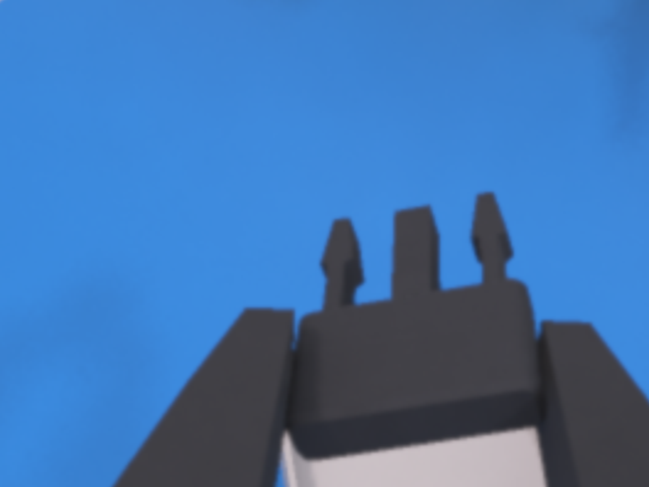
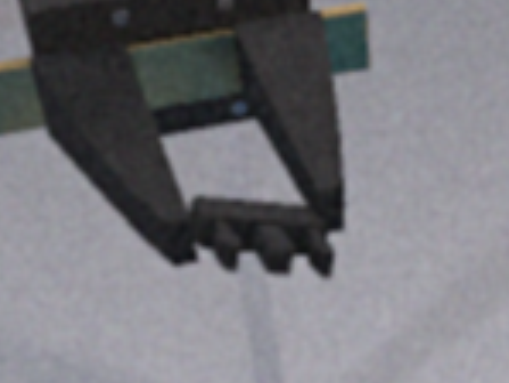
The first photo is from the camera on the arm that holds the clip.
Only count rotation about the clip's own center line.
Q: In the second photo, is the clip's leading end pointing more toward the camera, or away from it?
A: Toward

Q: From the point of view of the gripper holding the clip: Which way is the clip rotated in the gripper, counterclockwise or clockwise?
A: Counterclockwise
